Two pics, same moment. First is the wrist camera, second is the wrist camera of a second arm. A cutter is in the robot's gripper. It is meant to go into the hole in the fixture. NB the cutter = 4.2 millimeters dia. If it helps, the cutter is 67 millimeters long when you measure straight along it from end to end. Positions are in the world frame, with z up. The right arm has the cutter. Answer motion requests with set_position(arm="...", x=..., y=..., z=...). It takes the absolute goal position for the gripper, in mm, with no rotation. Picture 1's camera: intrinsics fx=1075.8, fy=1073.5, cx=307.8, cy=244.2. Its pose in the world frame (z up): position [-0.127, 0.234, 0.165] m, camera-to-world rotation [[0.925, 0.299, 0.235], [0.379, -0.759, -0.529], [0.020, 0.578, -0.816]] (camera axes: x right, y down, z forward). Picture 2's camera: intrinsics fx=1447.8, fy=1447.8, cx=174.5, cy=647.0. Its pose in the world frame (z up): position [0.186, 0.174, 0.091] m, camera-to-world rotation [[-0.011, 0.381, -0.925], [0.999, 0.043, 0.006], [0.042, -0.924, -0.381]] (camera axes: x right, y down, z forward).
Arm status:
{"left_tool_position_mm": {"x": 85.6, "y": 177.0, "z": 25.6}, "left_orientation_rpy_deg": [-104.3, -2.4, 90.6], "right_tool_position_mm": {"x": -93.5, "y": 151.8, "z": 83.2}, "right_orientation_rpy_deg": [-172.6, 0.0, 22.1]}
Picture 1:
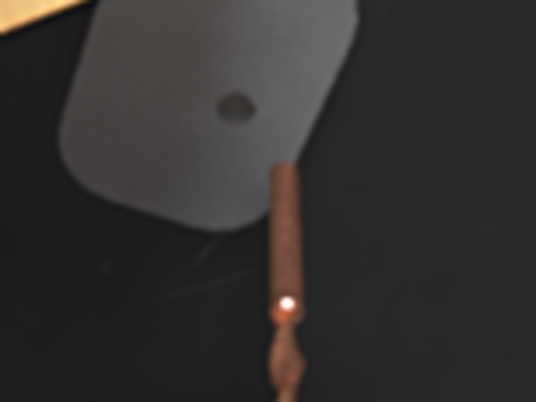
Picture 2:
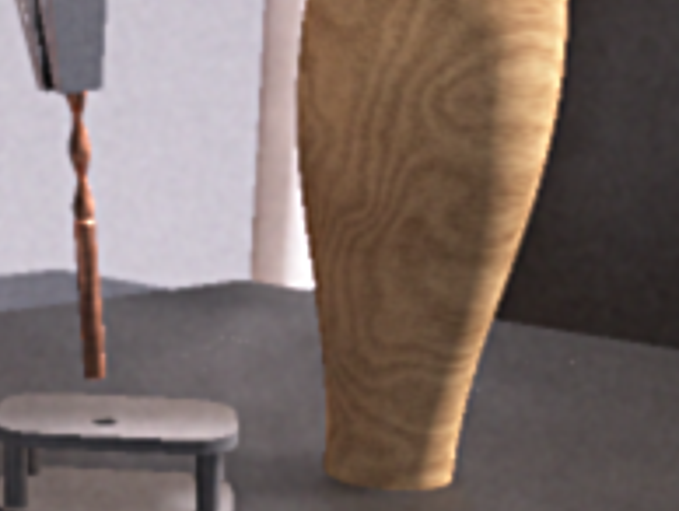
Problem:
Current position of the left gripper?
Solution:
{"x": 85.6, "y": 177.0, "z": 25.6}
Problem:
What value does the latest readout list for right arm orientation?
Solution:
[-172.6, 0.0, 22.1]
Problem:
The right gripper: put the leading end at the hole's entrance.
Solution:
set_position(arm="right", x=-101.9, y=153.3, z=72.6)
